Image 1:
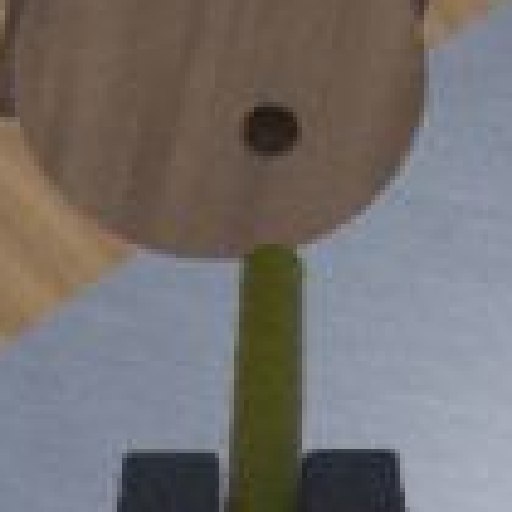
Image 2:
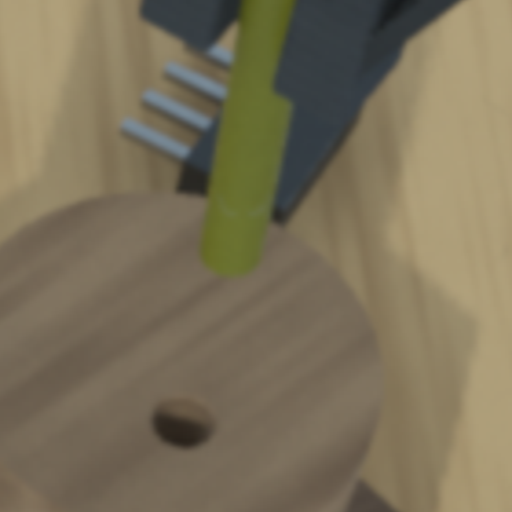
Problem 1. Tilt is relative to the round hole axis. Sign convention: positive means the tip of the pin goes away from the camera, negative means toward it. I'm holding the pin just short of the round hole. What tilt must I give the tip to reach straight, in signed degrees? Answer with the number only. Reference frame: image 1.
3
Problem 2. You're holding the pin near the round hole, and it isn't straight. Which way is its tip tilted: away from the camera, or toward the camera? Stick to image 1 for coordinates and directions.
toward
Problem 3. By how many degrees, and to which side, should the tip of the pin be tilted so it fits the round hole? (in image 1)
2° to the left
